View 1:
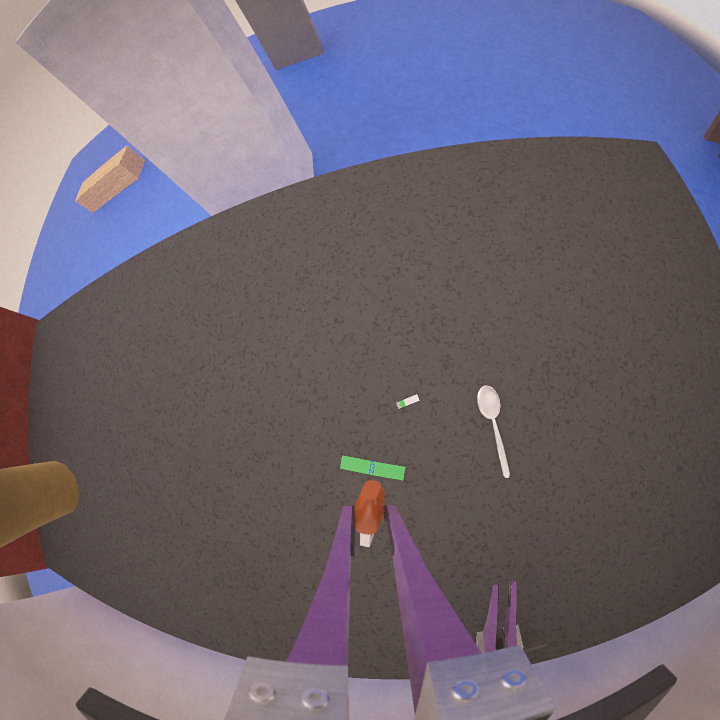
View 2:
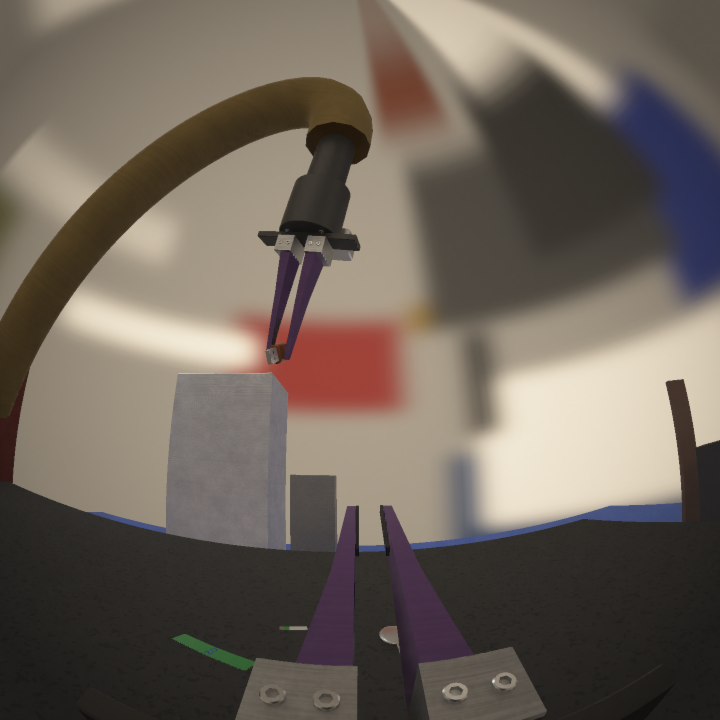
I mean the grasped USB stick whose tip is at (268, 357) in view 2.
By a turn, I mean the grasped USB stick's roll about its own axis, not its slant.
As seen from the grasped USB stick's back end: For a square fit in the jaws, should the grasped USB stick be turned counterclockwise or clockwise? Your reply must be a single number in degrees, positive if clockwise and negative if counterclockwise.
-17.3

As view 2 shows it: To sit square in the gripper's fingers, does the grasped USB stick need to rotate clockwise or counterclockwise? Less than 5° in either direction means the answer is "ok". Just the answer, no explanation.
clockwise

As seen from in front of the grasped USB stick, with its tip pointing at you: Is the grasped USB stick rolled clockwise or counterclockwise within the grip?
counterclockwise

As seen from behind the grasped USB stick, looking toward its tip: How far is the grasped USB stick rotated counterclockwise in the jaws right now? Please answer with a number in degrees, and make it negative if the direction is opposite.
-17.3
